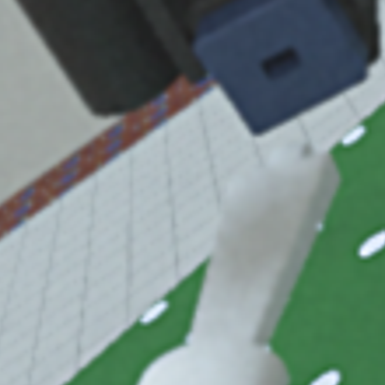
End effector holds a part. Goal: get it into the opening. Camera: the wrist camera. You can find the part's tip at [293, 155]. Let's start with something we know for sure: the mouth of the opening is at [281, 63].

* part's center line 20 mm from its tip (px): [249, 281]
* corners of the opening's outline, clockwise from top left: [258, 63], [291, 45], [304, 64], [271, 82]
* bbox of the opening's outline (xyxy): [258, 45, 304, 82]
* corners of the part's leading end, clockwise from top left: [270, 149], [308, 139], [316, 161], [279, 171]
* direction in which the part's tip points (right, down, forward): [0.13, -0.27, 0.95]
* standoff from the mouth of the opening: 13 mm
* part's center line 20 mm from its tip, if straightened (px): [286, 293]
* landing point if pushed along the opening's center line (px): [297, 83]
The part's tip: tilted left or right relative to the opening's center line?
right
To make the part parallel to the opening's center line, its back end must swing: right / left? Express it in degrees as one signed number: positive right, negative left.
8
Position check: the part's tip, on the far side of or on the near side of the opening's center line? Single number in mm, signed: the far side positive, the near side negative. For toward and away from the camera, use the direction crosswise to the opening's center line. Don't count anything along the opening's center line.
2
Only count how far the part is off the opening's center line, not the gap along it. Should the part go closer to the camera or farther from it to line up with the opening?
Closer
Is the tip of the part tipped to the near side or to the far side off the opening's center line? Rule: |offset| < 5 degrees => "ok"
ok
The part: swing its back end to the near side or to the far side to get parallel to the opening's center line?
far side
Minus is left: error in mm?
2 mm
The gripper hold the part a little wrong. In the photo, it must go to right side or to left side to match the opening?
Left side
